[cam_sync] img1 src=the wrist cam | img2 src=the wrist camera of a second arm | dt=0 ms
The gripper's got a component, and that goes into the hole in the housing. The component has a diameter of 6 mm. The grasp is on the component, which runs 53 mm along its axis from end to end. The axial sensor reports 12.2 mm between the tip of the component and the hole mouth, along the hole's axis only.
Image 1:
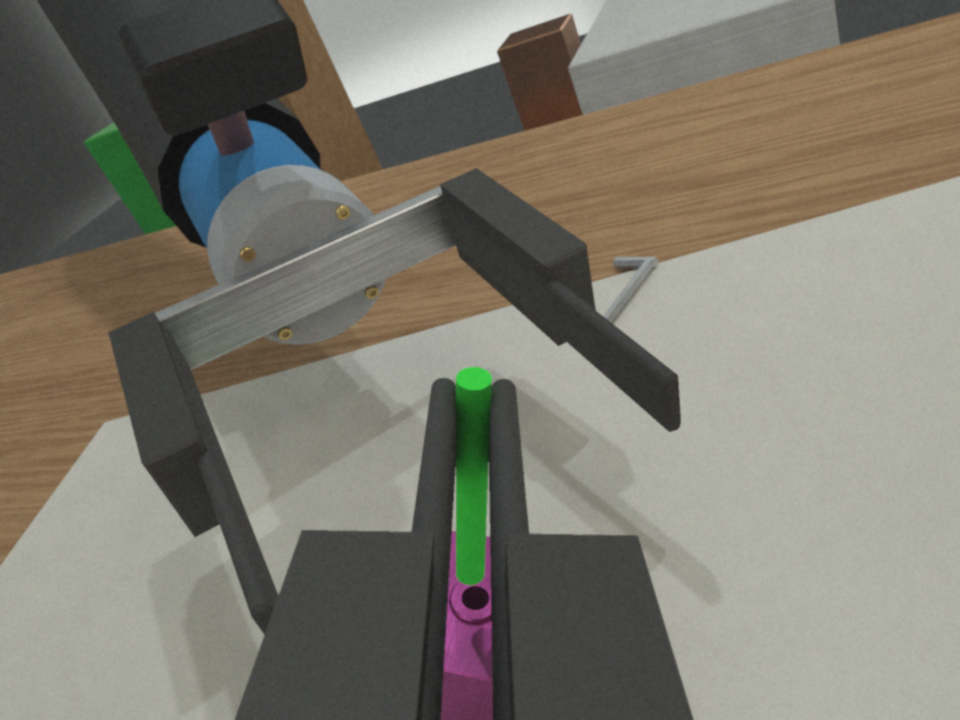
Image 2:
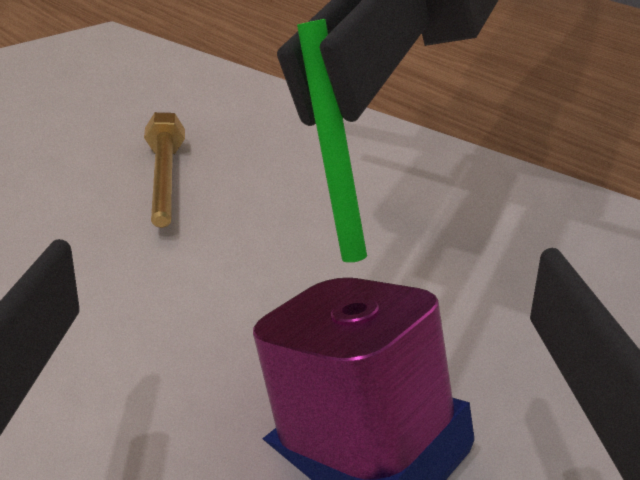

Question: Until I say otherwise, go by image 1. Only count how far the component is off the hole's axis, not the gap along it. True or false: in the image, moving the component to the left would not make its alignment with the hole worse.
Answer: False
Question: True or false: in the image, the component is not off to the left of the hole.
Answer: False
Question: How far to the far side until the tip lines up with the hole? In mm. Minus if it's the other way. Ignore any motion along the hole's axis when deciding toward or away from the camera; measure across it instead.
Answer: 2
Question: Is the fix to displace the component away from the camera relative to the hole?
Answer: Yes
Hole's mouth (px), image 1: (475, 597)
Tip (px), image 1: (470, 573)
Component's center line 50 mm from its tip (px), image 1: (473, 393)
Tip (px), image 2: (354, 257)
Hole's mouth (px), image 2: (354, 308)
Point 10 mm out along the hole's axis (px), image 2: (347, 270)
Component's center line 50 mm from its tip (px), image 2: (314, 38)
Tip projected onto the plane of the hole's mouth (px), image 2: (363, 304)
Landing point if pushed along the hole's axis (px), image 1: (469, 607)
